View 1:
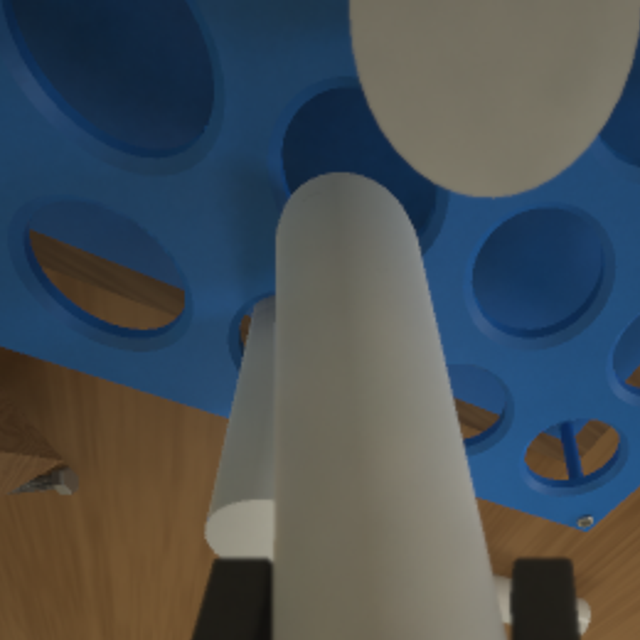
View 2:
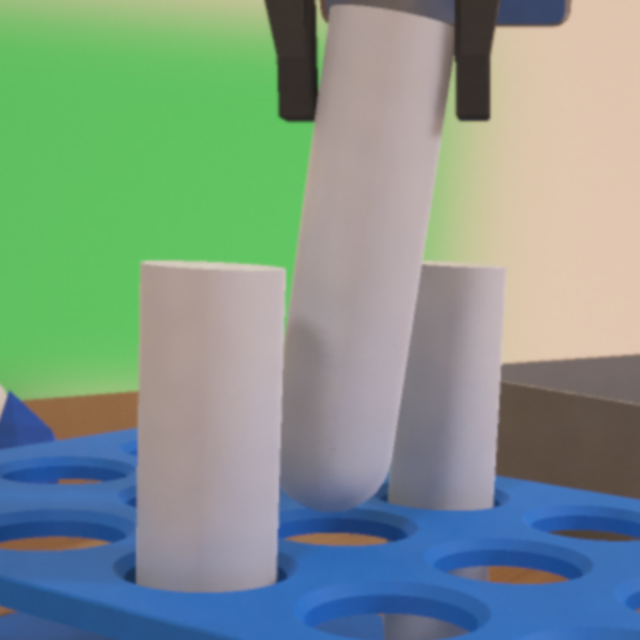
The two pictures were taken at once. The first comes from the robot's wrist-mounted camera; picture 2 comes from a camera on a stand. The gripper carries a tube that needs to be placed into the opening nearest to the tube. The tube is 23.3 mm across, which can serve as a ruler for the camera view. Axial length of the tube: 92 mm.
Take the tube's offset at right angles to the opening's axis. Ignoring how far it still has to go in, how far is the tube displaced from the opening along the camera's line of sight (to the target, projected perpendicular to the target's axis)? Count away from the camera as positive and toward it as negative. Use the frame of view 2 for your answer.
-3.0 mm
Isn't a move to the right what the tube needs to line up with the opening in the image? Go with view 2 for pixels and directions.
Yes
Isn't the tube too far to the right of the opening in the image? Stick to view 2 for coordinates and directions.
No
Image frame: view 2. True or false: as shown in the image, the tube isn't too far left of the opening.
False
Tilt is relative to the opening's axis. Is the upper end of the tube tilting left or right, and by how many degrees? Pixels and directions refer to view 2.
Right, 6 degrees
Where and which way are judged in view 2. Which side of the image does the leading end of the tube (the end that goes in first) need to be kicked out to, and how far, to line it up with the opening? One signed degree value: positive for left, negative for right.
-6°
